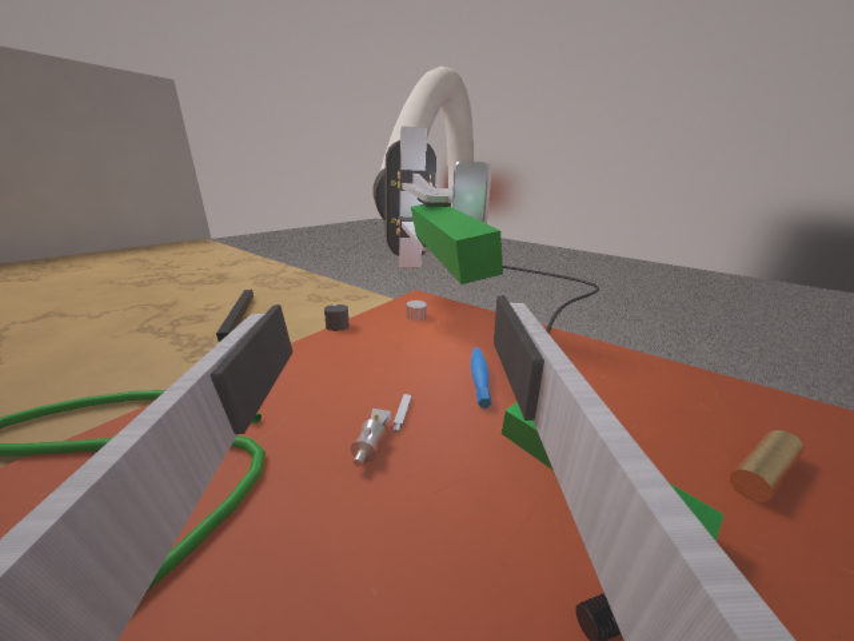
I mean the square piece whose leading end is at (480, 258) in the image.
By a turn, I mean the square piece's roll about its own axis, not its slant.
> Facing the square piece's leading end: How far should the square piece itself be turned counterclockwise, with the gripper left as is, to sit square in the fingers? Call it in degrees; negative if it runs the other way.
-13
